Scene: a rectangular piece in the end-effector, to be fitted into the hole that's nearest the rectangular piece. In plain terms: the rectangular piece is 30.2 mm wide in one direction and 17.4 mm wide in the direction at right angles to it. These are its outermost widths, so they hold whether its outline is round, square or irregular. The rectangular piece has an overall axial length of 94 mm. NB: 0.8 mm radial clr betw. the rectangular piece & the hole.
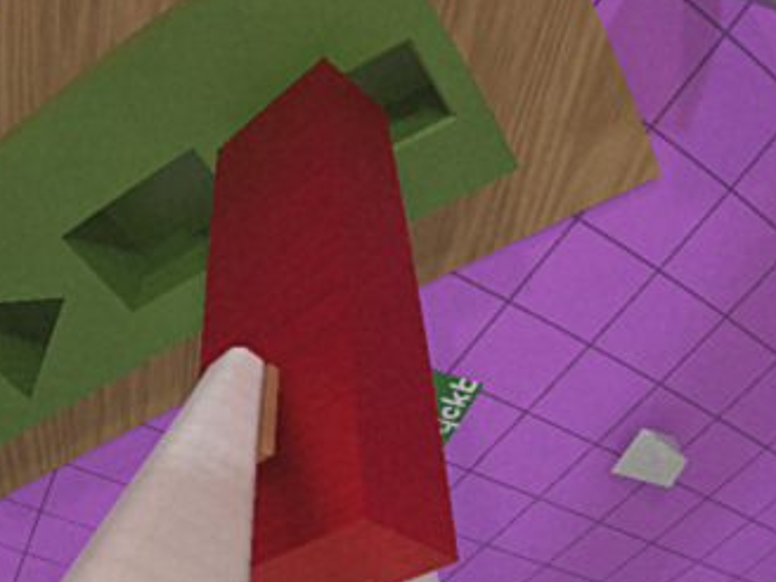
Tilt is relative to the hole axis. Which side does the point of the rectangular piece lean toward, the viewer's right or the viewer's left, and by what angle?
The viewer's left, 2°
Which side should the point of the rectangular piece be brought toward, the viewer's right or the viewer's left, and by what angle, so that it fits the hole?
The viewer's right, 2°
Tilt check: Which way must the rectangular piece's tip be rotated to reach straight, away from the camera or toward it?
The tip must be rotated 11° away from the camera.
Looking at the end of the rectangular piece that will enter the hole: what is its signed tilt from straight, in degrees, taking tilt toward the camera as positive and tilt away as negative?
11°
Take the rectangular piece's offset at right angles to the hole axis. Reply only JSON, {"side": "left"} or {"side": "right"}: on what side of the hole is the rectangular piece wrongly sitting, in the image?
{"side": "left"}
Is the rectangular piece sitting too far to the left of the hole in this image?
Yes
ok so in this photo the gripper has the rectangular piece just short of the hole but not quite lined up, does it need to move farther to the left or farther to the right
farther to the right
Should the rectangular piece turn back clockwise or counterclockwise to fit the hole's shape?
clockwise
